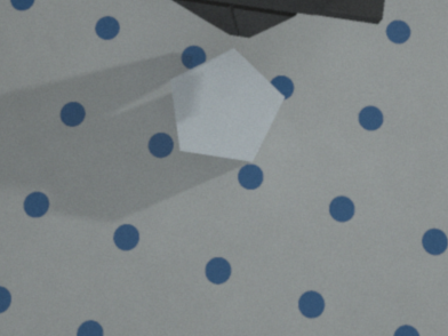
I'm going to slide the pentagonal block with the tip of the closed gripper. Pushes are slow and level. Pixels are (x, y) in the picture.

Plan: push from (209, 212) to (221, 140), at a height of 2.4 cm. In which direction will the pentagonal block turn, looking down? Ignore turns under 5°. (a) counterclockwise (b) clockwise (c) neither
c

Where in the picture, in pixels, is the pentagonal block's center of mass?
(227, 112)

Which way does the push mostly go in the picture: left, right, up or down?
up
